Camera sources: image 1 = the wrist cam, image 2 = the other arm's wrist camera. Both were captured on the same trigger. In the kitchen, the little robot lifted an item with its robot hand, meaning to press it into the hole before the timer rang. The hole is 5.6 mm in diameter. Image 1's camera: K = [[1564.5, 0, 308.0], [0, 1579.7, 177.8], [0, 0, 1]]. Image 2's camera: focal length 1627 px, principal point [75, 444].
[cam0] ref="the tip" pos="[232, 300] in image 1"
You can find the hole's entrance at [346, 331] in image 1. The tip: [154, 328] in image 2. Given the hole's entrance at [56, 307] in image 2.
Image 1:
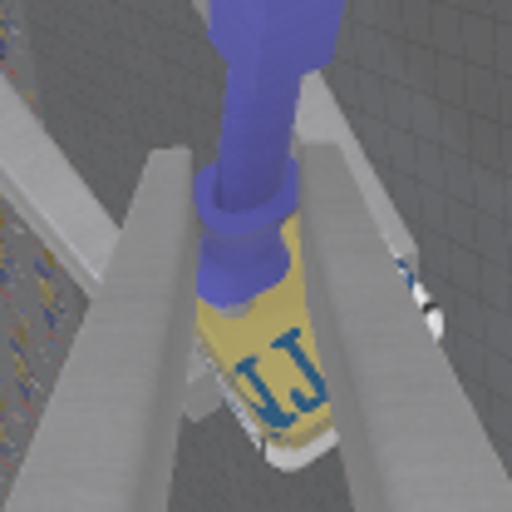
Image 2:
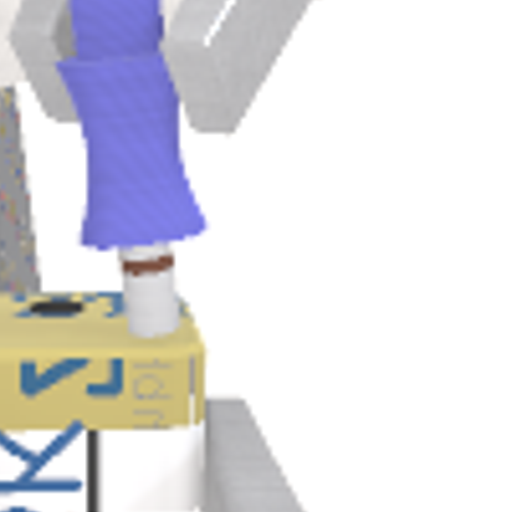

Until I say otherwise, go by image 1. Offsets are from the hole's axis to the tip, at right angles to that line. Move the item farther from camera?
No
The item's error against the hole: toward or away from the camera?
Away
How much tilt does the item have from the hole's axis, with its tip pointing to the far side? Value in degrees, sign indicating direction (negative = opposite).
-6
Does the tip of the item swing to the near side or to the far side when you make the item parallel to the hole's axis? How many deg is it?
6° to the far side
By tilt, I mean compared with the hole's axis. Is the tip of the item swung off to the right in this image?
No.
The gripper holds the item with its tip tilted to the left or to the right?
The tip is tilted to the left.
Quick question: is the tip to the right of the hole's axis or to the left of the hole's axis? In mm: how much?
13.0 mm left
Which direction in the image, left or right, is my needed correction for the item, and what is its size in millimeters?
Right, 13.0 mm
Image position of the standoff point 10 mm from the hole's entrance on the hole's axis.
[350, 300]
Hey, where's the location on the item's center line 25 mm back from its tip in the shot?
[248, 189]
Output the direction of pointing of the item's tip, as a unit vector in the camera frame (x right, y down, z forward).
[-0.11, 0.51, 0.86]
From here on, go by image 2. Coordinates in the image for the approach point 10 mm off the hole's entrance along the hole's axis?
[56, 206]
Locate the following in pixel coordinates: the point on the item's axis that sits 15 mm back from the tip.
[135, 169]
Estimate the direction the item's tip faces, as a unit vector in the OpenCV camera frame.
[0.13, 0.92, 0.37]
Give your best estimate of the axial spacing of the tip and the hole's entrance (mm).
0.5
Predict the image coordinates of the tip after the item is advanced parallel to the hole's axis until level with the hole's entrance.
[154, 333]
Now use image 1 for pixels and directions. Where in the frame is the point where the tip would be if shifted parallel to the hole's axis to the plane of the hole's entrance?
[232, 302]
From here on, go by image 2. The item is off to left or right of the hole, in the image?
Right
